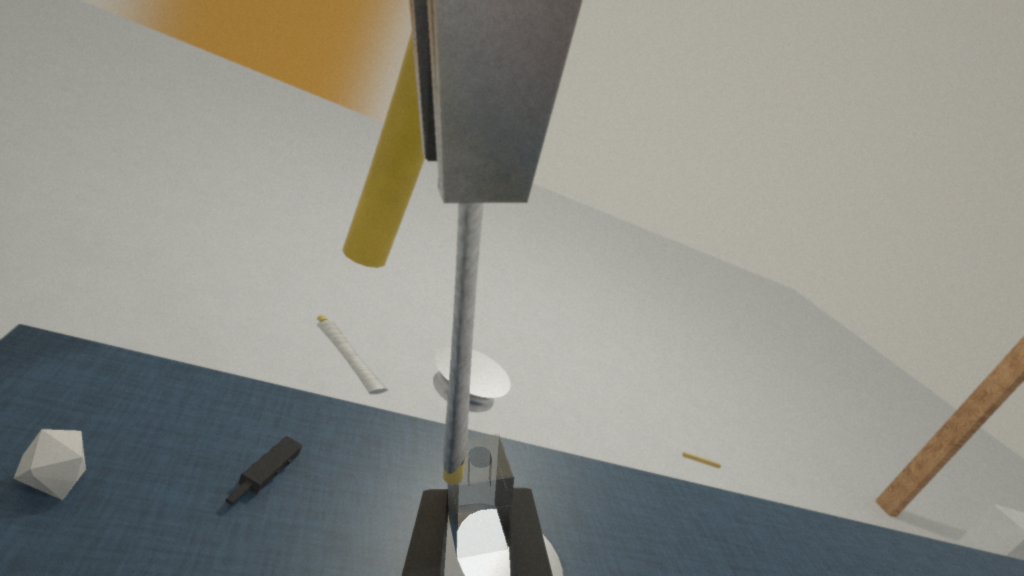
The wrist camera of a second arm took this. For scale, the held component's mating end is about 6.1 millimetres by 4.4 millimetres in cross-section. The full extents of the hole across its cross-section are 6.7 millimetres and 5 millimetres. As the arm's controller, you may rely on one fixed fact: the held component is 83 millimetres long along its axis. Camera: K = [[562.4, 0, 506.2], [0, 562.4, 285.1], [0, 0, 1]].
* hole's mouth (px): [480, 456]
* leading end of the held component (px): [453, 473]
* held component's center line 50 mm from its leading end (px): [466, 270]
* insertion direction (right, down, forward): [-0.06, 0.89, 0.45]
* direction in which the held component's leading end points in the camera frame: [-0.09, 0.87, 0.49]
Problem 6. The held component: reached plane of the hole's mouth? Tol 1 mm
yes
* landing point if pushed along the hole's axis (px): [453, 476]
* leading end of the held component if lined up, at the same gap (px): [480, 454]
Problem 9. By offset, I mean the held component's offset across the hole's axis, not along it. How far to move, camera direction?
5.9 mm away from the camera.
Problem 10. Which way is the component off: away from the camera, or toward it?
toward
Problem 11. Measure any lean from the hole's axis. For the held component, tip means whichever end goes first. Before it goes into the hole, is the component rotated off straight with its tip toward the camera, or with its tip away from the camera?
It's rotated with its tip away from the camera.
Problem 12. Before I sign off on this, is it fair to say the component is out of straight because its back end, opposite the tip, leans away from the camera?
No
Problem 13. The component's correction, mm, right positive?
5.8 mm
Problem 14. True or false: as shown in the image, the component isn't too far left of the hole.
False
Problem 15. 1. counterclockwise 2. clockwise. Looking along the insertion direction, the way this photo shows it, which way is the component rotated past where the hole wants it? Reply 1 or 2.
2
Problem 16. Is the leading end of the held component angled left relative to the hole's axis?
yes
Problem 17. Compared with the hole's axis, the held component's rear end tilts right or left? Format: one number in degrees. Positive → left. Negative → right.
-1.9
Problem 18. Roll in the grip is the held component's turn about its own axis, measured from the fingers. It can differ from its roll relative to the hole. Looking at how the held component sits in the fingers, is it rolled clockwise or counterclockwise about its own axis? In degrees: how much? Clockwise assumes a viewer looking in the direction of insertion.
clockwise, 19.2°
